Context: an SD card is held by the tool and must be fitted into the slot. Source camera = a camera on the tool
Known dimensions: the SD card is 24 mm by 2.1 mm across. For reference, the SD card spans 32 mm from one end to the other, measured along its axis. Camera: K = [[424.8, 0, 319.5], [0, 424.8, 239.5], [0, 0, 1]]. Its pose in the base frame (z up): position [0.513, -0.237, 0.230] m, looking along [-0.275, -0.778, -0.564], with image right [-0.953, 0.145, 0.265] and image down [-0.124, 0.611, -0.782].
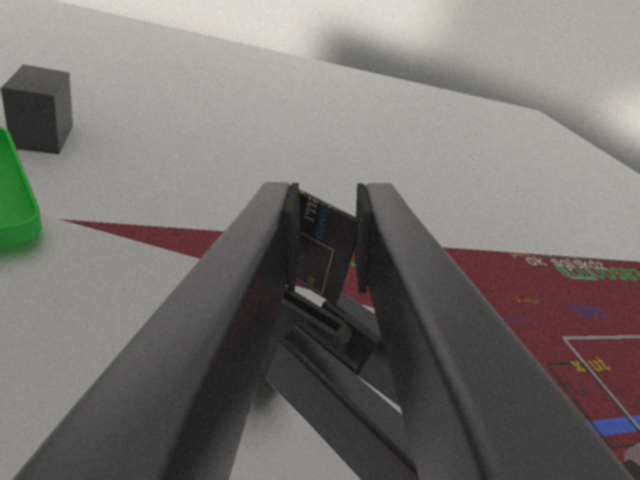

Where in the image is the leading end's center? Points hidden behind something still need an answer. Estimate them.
[307, 286]
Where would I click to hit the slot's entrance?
[308, 308]
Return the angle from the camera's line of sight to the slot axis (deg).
47
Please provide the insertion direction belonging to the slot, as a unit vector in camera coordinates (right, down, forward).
[-0.19, 0.81, 0.55]
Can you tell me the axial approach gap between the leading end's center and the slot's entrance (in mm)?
9.6
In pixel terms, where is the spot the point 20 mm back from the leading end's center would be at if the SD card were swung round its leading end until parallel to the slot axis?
[318, 237]
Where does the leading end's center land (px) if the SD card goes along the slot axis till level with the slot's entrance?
[302, 307]
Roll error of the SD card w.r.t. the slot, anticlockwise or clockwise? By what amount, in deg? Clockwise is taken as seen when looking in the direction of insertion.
0°
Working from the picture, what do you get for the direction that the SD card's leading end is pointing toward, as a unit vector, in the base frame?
[-0.07, 0.04, -1.00]
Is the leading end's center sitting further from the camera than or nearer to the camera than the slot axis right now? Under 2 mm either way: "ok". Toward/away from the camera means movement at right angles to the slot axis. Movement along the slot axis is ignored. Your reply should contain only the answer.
ok
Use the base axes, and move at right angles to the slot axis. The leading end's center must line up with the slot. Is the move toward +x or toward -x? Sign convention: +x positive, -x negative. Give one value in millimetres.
-2.0
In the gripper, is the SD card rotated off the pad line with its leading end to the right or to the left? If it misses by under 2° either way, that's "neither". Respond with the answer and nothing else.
Left
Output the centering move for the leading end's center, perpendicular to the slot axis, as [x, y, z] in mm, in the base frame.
[-2.0, 0.6, 0.2]
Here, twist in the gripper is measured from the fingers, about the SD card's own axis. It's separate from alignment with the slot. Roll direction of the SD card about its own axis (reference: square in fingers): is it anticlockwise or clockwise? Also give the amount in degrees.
33° clockwise
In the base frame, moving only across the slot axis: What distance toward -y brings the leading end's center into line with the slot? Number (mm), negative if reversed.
-0.6
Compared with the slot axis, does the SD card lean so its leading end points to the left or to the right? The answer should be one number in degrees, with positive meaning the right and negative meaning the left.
0
